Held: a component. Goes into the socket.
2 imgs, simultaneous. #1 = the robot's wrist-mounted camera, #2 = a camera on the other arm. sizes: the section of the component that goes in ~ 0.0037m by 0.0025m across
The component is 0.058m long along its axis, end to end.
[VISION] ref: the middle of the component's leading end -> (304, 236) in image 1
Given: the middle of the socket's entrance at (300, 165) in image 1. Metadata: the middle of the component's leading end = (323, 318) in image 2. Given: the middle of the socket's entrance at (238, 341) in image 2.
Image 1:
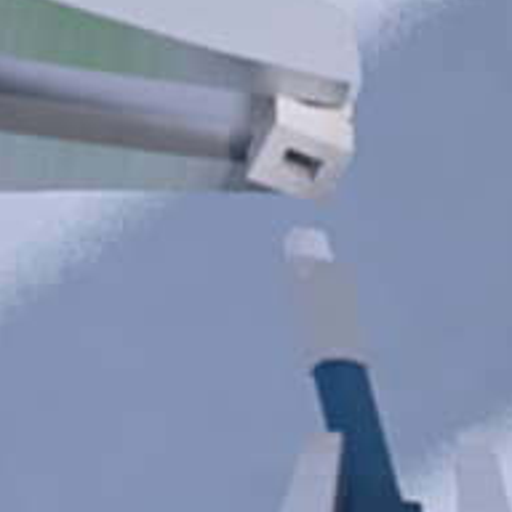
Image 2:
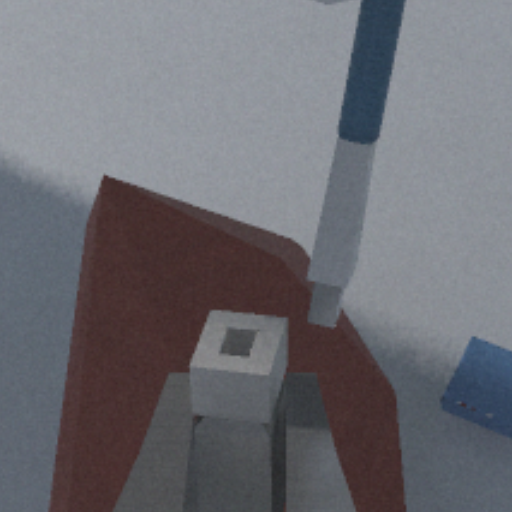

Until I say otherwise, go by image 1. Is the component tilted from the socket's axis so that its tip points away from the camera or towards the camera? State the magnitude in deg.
13° towards
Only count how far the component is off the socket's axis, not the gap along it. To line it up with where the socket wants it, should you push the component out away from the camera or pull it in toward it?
Pull in
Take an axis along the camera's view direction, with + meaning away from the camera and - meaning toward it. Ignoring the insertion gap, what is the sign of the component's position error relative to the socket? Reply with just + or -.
+
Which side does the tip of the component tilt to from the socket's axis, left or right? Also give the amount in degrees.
11° left
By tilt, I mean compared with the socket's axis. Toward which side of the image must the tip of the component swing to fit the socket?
Right
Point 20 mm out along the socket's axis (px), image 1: (299, 282)
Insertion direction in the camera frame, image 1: [-0.07, -0.60, 0.79]
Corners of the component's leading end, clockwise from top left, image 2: (313, 308), (339, 313), (333, 328), (307, 322)
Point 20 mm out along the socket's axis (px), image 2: (232, 154)
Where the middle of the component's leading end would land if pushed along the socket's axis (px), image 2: (323, 324)
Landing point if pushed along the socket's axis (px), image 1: (304, 231)
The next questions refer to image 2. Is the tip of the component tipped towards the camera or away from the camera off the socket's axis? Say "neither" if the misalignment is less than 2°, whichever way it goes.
Towards
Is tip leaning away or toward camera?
toward
